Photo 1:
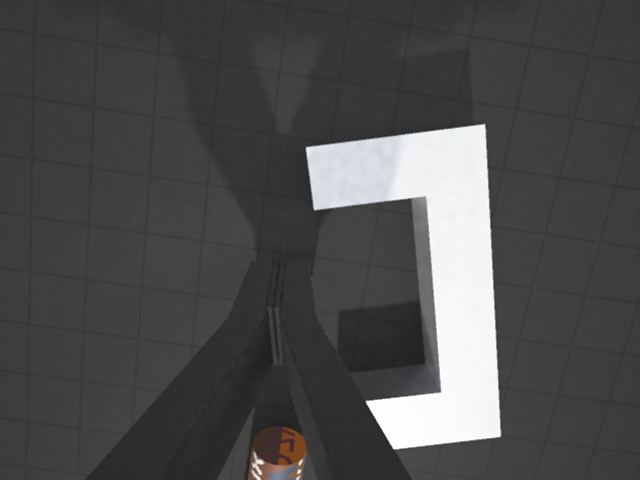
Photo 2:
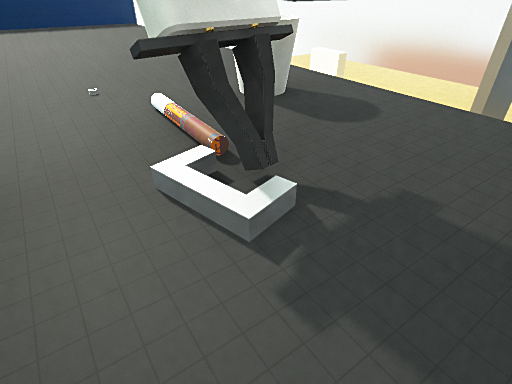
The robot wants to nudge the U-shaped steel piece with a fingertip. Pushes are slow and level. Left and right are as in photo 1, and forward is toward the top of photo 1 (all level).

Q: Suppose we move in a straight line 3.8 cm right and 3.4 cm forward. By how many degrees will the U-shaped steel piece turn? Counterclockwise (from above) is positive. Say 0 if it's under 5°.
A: -29

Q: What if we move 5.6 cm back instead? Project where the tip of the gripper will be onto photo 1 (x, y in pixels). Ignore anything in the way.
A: (285, 472)

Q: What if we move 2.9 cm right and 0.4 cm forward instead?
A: (388, 275)
